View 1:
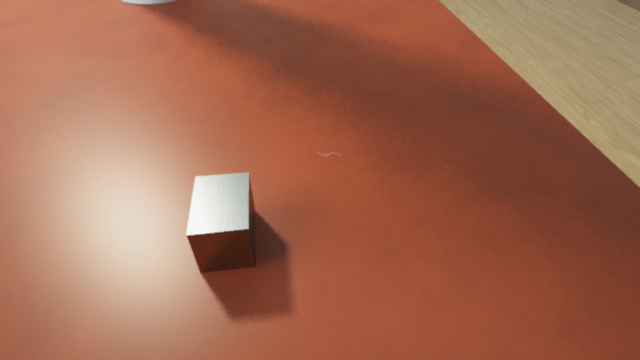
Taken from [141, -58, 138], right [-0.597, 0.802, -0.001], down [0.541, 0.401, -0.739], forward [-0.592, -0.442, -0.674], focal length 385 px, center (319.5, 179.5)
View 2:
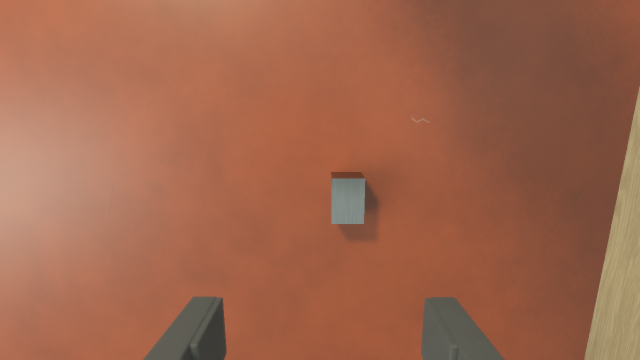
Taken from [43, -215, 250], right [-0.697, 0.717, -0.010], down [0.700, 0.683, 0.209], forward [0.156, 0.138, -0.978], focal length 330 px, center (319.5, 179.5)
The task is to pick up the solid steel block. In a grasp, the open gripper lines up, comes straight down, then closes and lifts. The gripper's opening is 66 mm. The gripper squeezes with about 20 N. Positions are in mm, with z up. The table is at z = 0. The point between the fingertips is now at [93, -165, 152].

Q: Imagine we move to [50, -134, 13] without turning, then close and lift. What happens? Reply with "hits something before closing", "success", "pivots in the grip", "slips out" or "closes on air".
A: hits something before closing

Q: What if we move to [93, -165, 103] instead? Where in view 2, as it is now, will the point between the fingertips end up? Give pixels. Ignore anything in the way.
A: [323, 260]

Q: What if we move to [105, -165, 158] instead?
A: [299, 359]
